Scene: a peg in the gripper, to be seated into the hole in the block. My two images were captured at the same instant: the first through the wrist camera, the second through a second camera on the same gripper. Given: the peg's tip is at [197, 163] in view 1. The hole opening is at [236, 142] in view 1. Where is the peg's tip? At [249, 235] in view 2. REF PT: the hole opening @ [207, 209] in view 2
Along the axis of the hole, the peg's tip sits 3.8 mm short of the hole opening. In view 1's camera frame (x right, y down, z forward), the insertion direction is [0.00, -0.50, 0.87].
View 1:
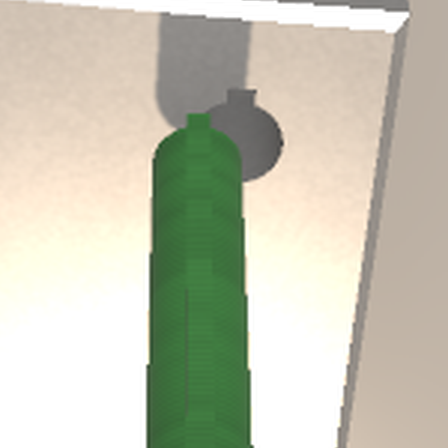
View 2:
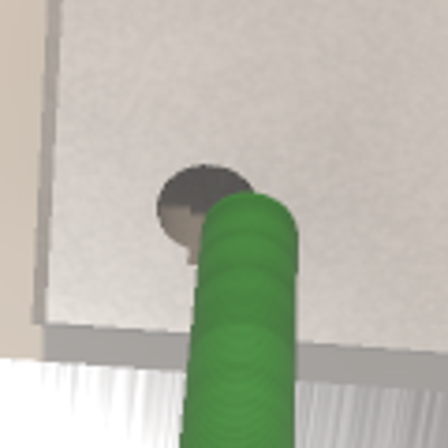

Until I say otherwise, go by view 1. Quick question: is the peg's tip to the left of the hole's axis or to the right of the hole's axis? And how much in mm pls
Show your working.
Leading end at [197, 163], hole at [236, 142]
Gap along the axis ≈ 3.8 mm
Pushed straight in, it lands at [198, 141]
Its miss has a component of 38.5 px to the left
Scale that way ≈ 11.73 px/mm
Offset = 38.5 / 11.73 = 3.3 mm
Answer: left, 3.3 mm
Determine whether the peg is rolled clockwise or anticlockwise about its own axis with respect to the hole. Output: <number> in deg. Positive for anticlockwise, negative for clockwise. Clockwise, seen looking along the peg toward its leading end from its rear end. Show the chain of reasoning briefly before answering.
Across its leading end, its midline runs from [152, 163] to [241, 164]
Matched to the hole, that would run from [153, 160] to [241, 166]
So it's rolled about 4° anticlockwise
Answer: 4
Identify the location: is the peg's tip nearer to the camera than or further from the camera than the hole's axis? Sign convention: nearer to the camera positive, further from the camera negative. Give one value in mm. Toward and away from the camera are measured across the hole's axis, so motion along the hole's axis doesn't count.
0.0
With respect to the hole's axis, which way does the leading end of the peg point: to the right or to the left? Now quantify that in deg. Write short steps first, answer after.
Leading end at [197, 163]
30 mm back along its center line: [198, 396]
If it were straight, that would be at [189, 373]
The difference has a component of 9.8 px to the right
At about 14.08 px/mm, that's 9.8 / 14.08 = 0.7 mm
Its rear end leans asin(0.7 / 30) = 1° that way, so its leading end points to the left
Answer: left, 1°
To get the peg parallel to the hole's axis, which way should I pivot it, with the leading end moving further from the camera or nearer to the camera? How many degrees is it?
further, 4°
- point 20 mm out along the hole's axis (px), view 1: [236, 269]
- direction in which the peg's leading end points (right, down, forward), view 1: [-0.02, -0.56, 0.83]
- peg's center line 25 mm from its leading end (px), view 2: [239, 408]
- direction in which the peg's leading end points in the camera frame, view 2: [0.02, -0.44, 0.90]
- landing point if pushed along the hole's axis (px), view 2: [249, 210]
